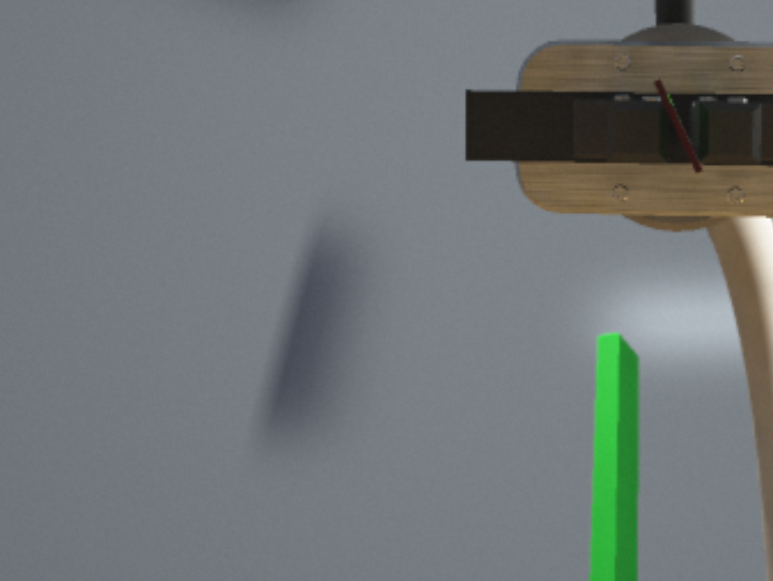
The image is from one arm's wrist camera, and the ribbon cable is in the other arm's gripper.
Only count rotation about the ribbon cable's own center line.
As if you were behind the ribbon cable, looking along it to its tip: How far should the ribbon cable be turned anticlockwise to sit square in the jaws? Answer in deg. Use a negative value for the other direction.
26
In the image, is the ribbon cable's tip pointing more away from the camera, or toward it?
toward
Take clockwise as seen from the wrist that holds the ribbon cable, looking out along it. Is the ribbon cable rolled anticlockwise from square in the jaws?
no
